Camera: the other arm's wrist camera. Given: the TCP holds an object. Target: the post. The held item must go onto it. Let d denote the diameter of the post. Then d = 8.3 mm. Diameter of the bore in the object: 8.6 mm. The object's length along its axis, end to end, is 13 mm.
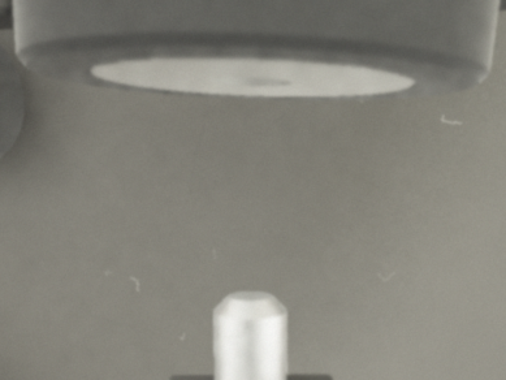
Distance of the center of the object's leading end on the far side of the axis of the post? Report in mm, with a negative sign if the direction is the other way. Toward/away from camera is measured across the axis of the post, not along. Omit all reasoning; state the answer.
2.1
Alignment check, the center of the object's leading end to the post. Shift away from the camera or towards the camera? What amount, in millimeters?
2.1 mm towards
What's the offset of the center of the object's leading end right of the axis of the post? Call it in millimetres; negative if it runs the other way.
0.3
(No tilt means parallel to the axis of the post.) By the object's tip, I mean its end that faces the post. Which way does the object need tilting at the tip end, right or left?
Right
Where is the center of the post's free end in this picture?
x=250, y=295
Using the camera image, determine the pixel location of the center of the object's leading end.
x=251, y=82
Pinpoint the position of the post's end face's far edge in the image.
x=250, y=291
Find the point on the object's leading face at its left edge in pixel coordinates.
x=31, y=73
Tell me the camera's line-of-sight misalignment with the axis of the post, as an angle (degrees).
77
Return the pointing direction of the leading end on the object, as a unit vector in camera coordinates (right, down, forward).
[-0.04, 0.97, 0.26]
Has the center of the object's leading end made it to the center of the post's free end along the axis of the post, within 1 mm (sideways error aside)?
no
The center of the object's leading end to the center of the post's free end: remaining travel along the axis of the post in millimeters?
22.8 mm
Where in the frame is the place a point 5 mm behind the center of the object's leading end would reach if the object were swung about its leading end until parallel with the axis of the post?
x=251, y=31
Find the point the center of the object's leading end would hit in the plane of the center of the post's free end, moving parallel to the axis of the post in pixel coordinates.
x=252, y=291
